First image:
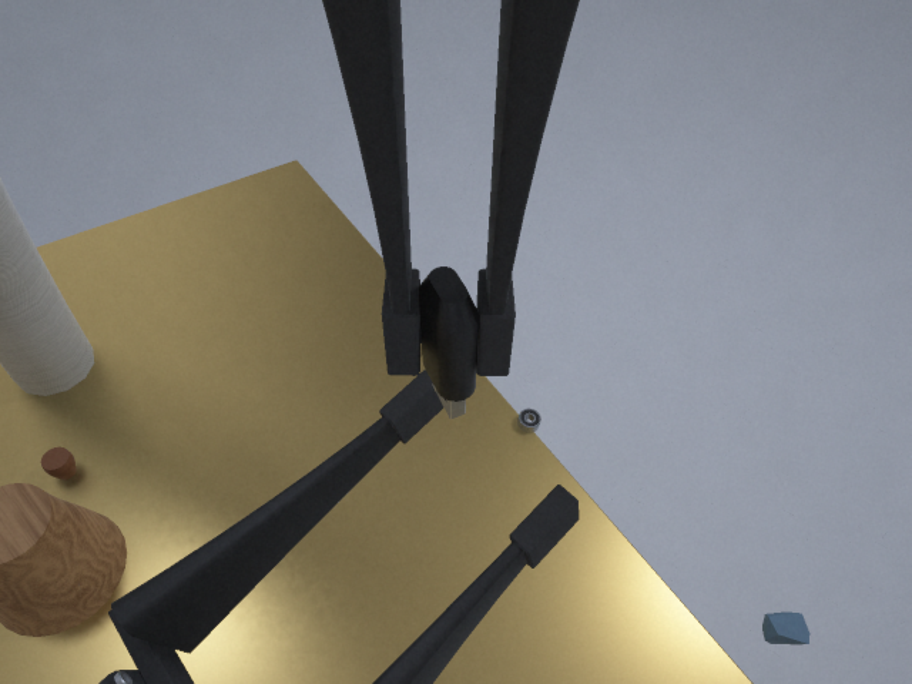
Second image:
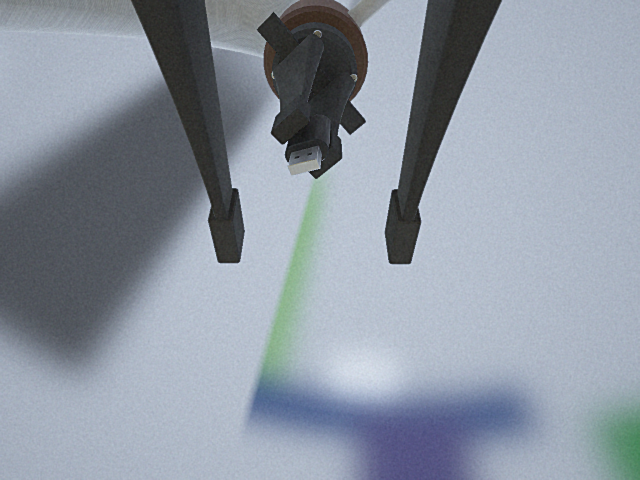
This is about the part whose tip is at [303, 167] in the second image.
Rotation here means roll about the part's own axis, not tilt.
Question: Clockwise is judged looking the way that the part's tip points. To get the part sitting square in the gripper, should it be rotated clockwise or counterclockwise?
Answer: Clockwise

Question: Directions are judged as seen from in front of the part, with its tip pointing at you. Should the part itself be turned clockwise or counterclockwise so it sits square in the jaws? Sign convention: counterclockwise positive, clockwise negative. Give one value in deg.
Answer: 25

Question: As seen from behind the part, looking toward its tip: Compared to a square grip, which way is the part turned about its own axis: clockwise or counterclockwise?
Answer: Counterclockwise

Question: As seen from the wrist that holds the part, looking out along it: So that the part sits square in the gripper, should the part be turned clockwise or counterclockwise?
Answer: Clockwise
